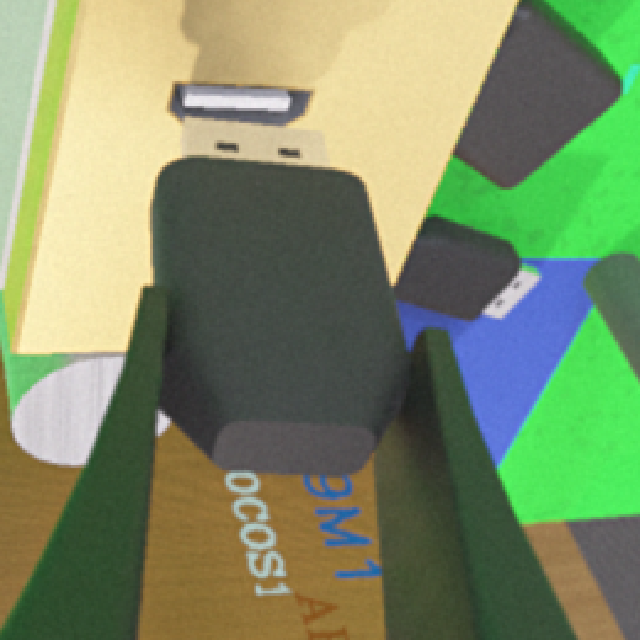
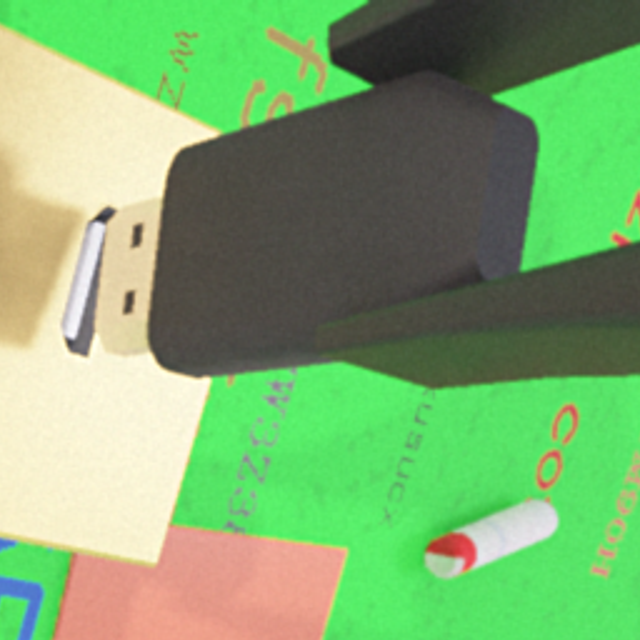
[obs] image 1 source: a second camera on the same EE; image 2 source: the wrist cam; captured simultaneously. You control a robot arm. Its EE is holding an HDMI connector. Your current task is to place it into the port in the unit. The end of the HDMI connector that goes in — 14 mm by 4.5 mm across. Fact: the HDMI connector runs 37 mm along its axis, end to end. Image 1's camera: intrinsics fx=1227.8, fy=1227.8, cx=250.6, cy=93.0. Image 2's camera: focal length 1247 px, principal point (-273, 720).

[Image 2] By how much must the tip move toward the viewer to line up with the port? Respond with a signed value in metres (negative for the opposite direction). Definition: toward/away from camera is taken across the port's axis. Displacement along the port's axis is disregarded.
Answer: -0.0008
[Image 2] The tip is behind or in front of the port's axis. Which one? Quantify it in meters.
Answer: 0.0008 m in front
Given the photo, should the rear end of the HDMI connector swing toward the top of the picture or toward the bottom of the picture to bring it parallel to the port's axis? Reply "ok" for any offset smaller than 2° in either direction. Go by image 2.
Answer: Down
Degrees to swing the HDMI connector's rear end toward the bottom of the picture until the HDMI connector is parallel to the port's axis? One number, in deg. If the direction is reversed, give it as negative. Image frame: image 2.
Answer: 9
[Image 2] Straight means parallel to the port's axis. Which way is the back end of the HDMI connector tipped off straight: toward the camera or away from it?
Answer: The back end is tipped away from the camera.
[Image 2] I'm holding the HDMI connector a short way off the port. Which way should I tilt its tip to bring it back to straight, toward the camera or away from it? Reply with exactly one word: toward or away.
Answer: away
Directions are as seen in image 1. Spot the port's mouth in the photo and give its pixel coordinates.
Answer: (239, 107)
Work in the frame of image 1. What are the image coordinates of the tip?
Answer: (249, 140)
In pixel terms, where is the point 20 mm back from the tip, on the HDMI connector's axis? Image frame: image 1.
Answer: (270, 284)
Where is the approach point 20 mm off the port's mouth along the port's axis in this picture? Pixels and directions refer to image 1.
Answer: (293, 246)
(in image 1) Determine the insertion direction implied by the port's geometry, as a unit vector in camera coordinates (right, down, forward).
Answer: [-0.25, -0.61, 0.75]
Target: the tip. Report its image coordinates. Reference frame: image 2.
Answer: (114, 281)
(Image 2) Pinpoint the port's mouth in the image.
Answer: (90, 281)
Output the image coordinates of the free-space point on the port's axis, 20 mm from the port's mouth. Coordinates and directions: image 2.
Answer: (252, 282)
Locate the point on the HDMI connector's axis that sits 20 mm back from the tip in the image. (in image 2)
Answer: (296, 242)
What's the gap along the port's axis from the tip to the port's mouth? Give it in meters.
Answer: 0.0042 m
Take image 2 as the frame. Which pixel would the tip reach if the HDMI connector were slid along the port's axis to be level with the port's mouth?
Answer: (84, 281)
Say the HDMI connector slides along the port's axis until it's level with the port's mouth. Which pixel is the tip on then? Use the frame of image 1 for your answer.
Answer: (239, 113)
